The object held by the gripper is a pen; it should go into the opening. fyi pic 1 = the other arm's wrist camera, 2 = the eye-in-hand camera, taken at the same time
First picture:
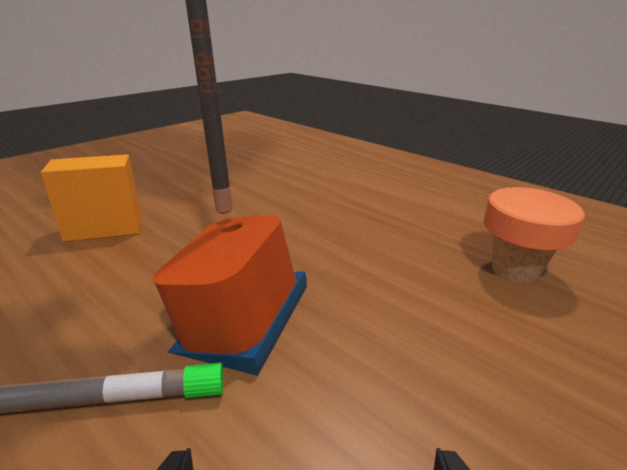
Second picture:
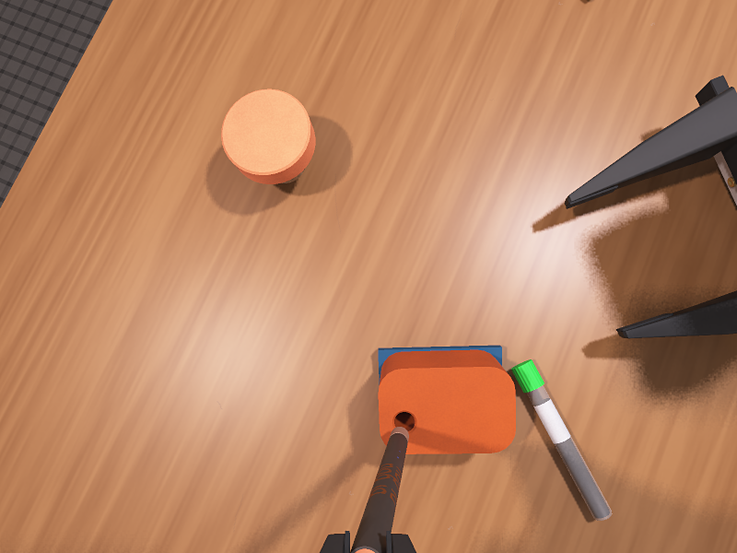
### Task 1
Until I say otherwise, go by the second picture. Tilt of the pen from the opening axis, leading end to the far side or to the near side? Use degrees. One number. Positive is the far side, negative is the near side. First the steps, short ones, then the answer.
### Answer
Leading end at [399, 435]
50 mm back along its center line: [389, 474]
If it were straight, that would be at [400, 498]
The difference has a component of 23.1 px to the near side
At about 3.05 px/mm, that's 23.1 / 3.05 = 7.6 mm
Its tail end leans asin(7.6 / 50) = 9° that way, so its leading end points to the far side
Answer: 9

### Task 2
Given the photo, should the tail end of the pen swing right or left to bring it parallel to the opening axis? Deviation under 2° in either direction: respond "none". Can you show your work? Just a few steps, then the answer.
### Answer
Leading end at [399, 435]
50 mm back along its center line: [389, 474]
If it were straight, that would be at [400, 498]
The difference has a component of 10.1 px left
At about 3.17 px/mm, that's 10.1 / 3.17 = 3.2 mm
Its tail end leans asin(3.2 / 50) = 4° that way, so its leading end points right
Answer: Right

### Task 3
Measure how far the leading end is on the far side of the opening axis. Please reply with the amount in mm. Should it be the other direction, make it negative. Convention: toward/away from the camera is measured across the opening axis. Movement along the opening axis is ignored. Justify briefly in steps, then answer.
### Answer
The second picture: leading end at [399, 435], opening at [404, 422]
The first picture: leading end at [224, 211], opening at [231, 226]
Let g be the gap along the axis, d the offset away from the second picture's camera, and s the offset to the right in the second picture
s ≈ -2.0 mm
In the second picture it looks 5.0 mm out along the axis: 0.36 g + 0.93 d + 0.01 s = 5.0
In the first picture it looks 7.7 mm out along the axis: 0.94 g + 0.2 d - 0.29 s = 7.7
Solving: g = 7.0 mm, d = 2.7 mm
Answer: 2.7

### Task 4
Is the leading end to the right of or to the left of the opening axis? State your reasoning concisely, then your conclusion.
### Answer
Leading end at [399, 435], opening at [404, 422]
Gap along the axis ≈ 7.0 mm
Pushed straight in, it lands at [399, 428]
Its miss has a component of 4.8 px left
Scale that way ≈ 2.33 px/mm
Offset = 4.8 / 2.33 = 2.1 mm
Answer: Left
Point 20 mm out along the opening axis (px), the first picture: [218, 185]
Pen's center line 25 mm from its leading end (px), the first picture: [217, 157]
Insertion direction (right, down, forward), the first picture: [0.20, 0.89, 0.42]
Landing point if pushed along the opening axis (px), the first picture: [228, 225]
